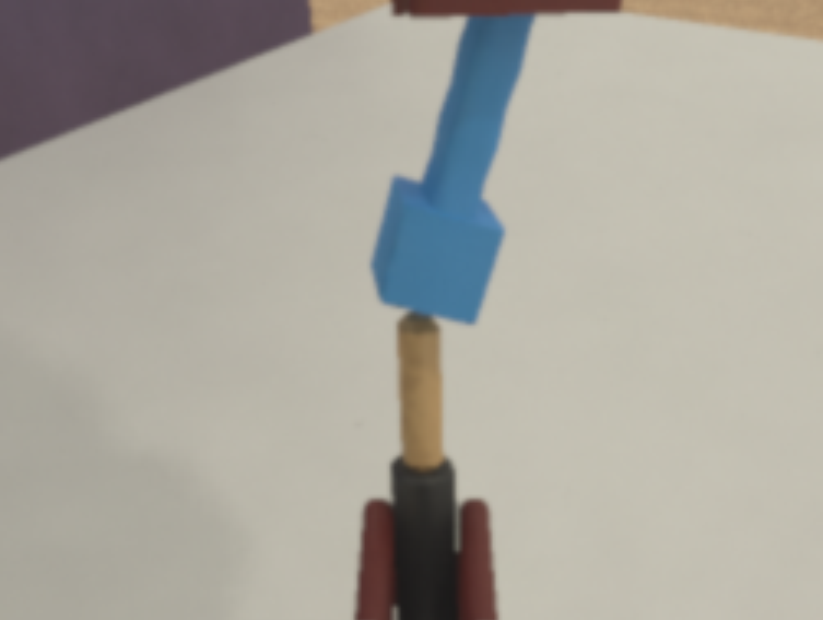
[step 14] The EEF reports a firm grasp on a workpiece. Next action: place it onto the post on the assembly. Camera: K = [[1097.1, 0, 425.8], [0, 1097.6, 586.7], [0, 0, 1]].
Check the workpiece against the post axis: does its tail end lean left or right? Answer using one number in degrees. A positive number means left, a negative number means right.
-17
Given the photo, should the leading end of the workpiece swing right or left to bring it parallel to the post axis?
right
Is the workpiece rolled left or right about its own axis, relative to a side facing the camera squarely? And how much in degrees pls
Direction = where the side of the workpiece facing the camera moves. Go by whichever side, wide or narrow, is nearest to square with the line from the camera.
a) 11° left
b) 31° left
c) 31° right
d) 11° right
d
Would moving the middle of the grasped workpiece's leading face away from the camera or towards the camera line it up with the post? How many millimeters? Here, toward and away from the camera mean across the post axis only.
1.2 mm away
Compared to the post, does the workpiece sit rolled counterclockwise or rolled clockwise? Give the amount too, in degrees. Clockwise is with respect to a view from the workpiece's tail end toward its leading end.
0°
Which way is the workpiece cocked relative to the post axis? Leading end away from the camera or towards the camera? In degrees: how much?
5° away
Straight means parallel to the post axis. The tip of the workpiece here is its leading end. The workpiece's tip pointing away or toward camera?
away
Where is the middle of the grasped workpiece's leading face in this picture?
x=421, y=295
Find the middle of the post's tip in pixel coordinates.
x=418, y=316
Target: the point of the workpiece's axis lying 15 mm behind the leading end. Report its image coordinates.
x=458, y=163
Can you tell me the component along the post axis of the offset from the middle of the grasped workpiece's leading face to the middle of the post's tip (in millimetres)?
2.7
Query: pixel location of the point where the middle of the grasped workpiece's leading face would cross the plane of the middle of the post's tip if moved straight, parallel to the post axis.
x=421, y=318
